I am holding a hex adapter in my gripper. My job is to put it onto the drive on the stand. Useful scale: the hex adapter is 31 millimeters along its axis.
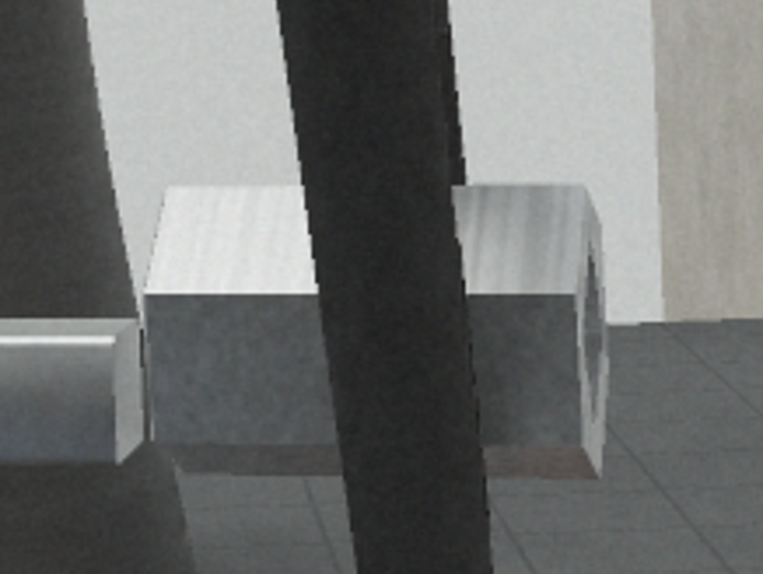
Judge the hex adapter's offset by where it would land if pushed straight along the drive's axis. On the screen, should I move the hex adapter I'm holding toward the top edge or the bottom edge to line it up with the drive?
bottom
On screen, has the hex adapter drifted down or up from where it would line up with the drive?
Up
